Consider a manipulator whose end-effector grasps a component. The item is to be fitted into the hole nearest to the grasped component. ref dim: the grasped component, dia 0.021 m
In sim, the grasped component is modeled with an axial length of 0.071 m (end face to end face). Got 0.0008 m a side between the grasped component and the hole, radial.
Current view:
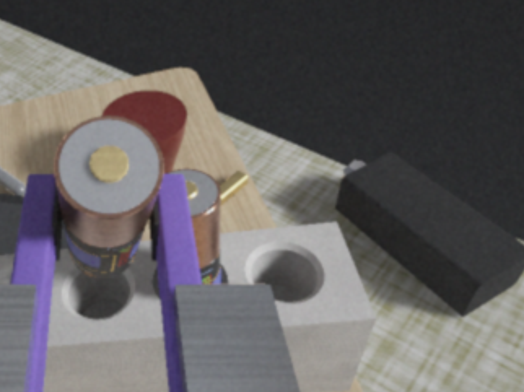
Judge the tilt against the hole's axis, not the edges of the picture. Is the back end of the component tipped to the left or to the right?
right

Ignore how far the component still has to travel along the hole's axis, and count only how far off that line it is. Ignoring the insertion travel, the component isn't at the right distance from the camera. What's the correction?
Move it farther from the camera.

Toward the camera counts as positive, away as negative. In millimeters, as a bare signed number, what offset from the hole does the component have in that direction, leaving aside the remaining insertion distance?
9.1

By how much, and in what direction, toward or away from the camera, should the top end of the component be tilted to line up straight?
28° away from the camera

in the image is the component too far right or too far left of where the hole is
too far right

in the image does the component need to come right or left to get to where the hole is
left

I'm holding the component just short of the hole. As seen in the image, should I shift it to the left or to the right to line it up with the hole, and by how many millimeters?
To the left, 4.8 mm
